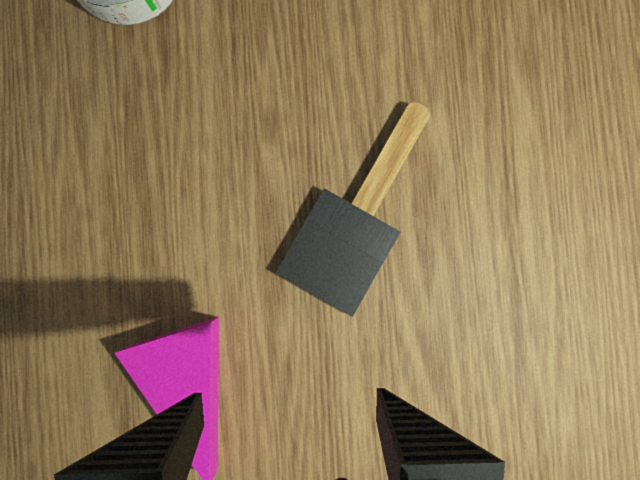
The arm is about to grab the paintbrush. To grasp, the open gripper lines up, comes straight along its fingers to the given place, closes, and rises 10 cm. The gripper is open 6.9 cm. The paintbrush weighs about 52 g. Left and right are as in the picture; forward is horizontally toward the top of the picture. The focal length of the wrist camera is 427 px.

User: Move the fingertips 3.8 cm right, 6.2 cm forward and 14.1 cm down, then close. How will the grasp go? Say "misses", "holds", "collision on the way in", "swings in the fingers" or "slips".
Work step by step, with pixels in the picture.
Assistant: Open fingertips: (304, 252) and (397, 250)
Their height above the table: 0.7 cm
Way in: a finger hits the paintbrush at (304, 265).
Answer: collision on the way in
